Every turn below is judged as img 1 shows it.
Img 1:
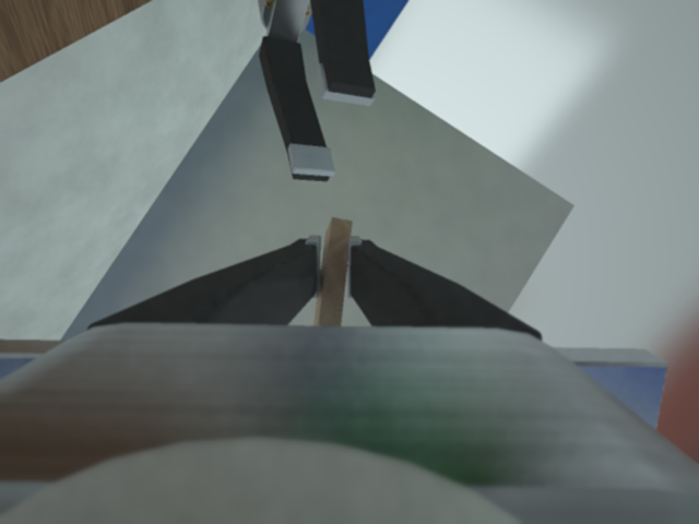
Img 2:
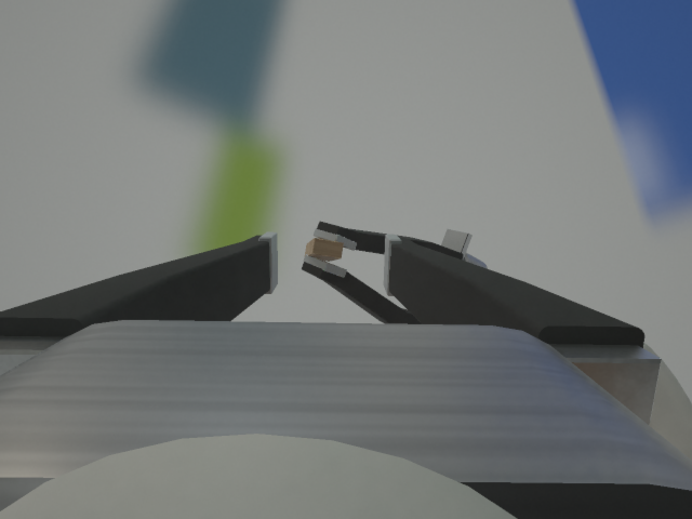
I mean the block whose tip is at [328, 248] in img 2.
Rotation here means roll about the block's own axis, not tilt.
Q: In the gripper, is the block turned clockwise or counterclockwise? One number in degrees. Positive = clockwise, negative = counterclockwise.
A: 11.2
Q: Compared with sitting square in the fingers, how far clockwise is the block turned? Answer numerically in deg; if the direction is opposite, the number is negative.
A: 11.2
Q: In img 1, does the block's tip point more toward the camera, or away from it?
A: Away
